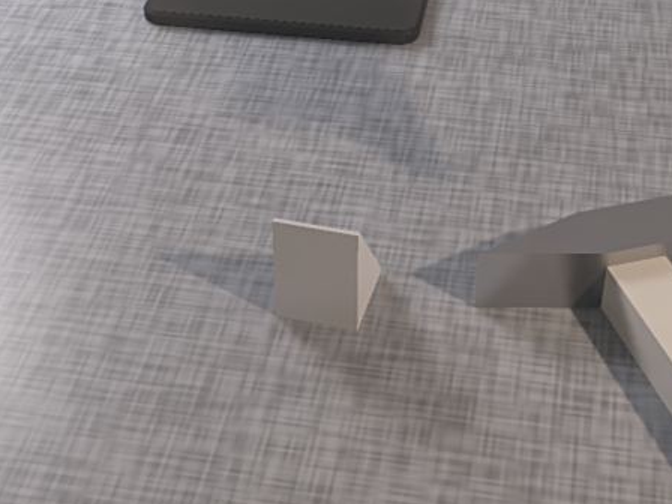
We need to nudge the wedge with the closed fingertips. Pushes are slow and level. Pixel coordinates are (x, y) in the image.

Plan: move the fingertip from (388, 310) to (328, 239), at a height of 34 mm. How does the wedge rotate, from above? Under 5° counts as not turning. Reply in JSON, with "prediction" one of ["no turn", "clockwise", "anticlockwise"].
{"prediction": "anticlockwise"}
